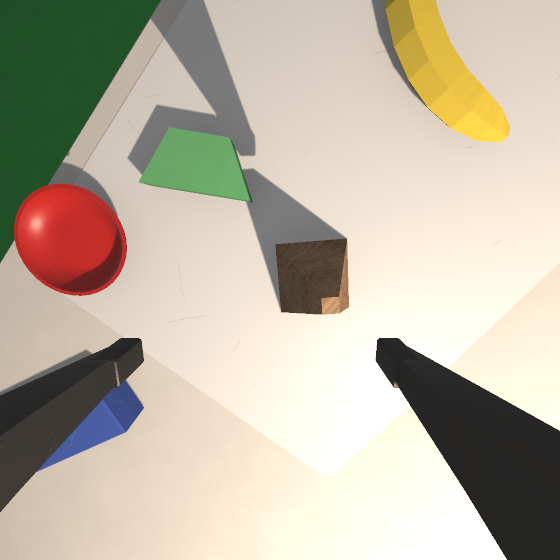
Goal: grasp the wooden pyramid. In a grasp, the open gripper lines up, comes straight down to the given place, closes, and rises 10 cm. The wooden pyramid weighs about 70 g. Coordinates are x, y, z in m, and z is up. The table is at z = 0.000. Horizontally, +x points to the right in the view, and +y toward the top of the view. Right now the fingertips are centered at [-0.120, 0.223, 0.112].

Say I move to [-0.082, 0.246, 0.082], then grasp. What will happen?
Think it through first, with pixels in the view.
Open fingertips: [235, 286] and [429, 285]
Their height above the table: 0.082 m
Way in: clear.
Between the pads: nothing. They close 0.005 m short of it.
Answer: The fingers miss it, and close on air.
